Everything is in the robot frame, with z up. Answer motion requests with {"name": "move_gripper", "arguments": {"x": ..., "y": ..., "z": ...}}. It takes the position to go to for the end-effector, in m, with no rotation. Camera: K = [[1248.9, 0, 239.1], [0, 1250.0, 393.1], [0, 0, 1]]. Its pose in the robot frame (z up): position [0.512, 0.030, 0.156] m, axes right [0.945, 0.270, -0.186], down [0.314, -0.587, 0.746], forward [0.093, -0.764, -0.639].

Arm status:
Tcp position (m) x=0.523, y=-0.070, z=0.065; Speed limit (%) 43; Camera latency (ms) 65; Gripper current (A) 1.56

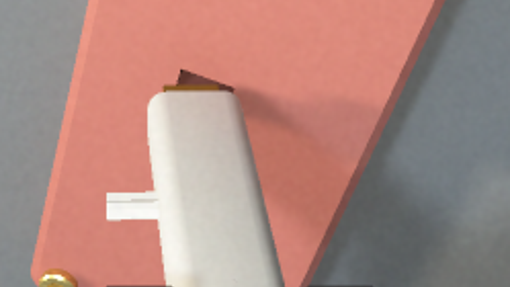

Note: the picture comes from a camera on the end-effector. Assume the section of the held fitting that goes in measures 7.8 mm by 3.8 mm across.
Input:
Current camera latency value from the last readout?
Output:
65 ms
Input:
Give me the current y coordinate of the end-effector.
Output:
-0.070 m
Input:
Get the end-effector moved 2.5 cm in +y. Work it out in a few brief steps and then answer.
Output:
Now at x=0.523, y=-0.070, z=0.065
Move by x=0.000, y=0.025, z=0.000
x: 0.523 + 0.000 = 0.523
y: -0.070 + 0.025 = -0.045
z: 0.065 + 0.000 = 0.065
So: {"name": "move_gripper", "arguments": {"x": 0.523, "y": -0.045, "z": 0.065}}
